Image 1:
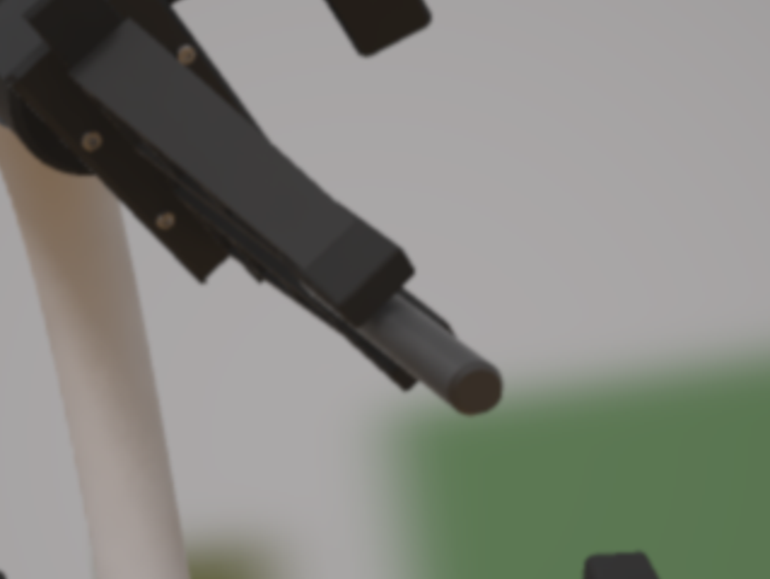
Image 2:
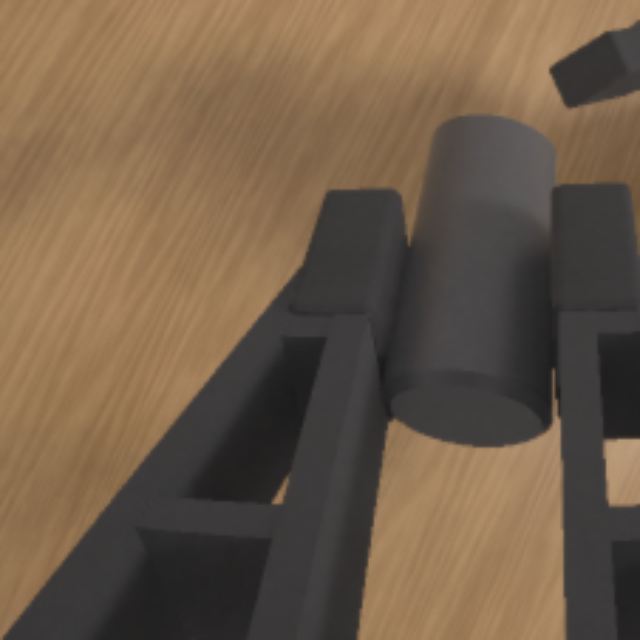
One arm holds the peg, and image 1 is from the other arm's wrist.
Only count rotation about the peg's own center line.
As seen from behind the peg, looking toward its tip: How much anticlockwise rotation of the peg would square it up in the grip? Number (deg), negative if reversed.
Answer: +14
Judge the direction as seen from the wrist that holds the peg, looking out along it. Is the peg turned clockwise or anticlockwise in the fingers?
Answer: clockwise
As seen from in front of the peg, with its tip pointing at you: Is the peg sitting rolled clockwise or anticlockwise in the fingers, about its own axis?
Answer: anticlockwise
